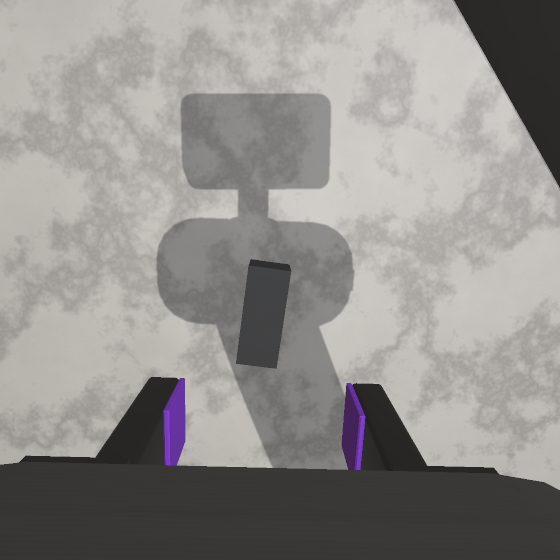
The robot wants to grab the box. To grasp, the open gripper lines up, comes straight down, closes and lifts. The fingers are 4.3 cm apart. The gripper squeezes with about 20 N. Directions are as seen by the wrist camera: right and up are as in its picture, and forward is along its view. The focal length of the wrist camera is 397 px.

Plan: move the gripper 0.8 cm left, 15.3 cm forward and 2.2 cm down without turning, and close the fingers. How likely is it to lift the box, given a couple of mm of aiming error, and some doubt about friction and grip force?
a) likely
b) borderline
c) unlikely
b

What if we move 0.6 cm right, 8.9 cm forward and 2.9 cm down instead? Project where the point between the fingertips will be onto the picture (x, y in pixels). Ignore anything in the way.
(284, 410)

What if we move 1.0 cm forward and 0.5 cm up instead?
(266, 384)
